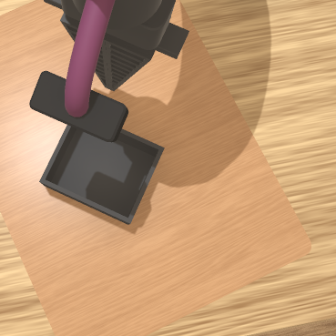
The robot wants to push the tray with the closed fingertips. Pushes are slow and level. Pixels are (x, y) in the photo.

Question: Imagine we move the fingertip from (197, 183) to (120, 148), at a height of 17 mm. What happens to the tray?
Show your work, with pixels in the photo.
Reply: In the photo, it goes mostly left.
The center of mass is at (102, 168).
The push's line passes above the center of mass.
Pushing left, above the center of mass, turns it counterclockwise.
Answer: It slides, and turns counterclockwise by about 20° (seen from above).
